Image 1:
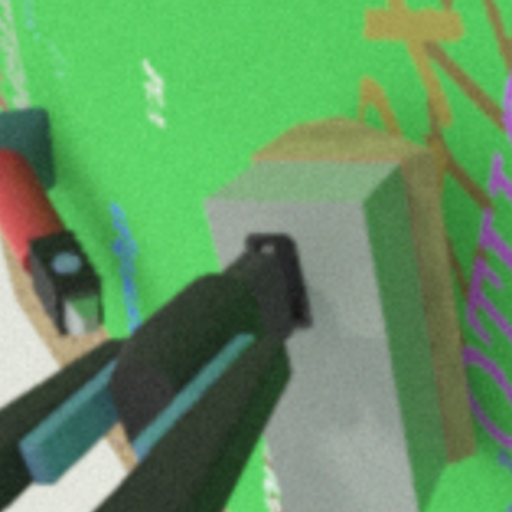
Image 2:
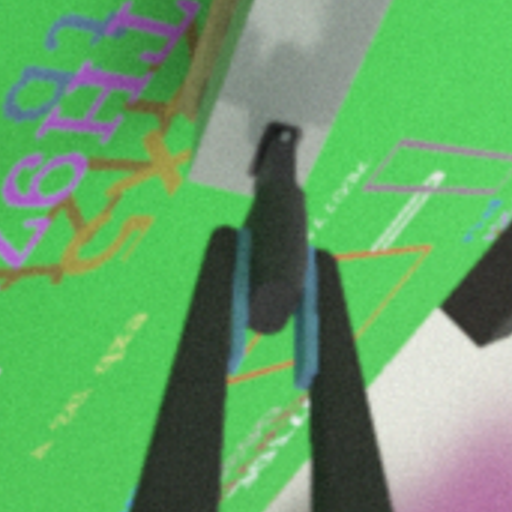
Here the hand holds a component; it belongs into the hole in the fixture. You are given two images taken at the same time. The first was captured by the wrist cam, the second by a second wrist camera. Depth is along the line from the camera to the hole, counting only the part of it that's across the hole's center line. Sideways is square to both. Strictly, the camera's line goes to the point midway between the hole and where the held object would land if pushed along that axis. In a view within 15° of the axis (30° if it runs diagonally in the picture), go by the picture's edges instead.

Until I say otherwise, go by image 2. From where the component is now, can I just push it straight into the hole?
Yes. It's lined up and straight, so slide it straight in.
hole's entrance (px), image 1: (279, 282)
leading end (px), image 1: (270, 291)
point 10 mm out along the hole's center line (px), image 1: (248, 313)
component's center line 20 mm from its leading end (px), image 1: (202, 360)
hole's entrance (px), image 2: (274, 153)
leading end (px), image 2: (274, 164)
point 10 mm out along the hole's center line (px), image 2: (274, 191)
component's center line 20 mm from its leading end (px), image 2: (272, 247)
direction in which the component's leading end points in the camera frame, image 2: [0.04, -0.58, 0.82]
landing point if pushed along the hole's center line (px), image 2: (274, 153)
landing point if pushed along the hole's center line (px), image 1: (279, 282)

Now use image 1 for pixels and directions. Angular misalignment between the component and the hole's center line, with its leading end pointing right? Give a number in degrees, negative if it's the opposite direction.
0
